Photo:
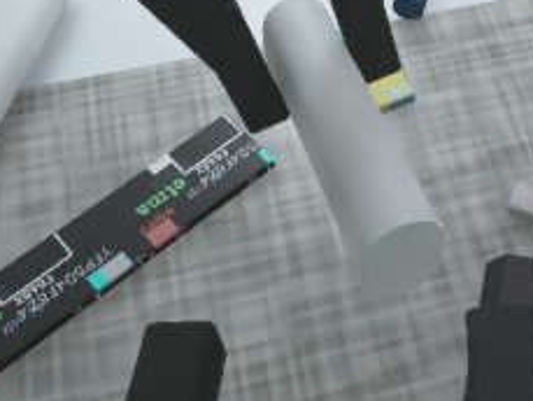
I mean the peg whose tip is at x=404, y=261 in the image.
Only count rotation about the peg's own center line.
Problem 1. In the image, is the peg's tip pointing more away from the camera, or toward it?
toward

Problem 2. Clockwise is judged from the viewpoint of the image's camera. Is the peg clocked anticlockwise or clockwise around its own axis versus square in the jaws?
clockwise

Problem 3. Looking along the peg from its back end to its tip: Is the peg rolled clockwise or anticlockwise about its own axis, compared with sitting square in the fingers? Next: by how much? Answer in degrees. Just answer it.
15° anticlockwise
